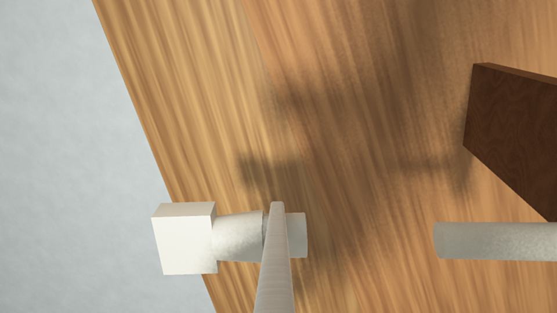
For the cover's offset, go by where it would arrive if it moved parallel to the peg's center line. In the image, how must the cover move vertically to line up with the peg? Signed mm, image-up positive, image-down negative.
-1.3 mm
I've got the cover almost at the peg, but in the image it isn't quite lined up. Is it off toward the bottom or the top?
top
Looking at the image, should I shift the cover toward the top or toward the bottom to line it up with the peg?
Shift it toward the bottom of the image.
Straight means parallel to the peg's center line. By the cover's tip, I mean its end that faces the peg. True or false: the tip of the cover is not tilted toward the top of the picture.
False
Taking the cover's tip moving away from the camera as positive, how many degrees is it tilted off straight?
9°
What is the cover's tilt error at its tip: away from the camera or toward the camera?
The tip is off by 9° away from the camera.
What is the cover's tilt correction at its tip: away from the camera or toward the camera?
The tip needs 9° toward the camera.
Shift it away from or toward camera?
Toward
